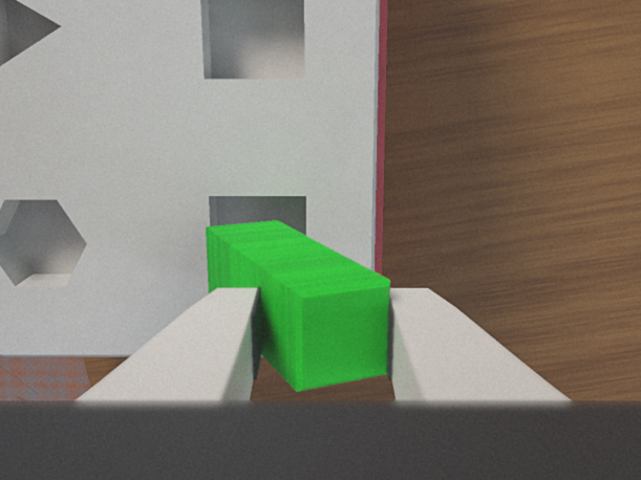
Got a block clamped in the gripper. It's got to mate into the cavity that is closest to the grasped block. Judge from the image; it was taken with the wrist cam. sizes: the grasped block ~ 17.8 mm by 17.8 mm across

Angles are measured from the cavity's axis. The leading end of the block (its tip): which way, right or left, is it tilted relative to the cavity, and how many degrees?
Left, 24°

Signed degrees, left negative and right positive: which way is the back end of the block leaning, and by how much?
+24°

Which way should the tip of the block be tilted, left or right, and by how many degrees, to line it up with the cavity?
Right, 24 degrees

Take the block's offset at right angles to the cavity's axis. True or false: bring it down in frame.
False

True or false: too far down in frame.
True

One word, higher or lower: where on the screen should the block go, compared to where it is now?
higher

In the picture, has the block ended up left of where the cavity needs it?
Yes

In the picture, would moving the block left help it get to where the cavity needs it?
No
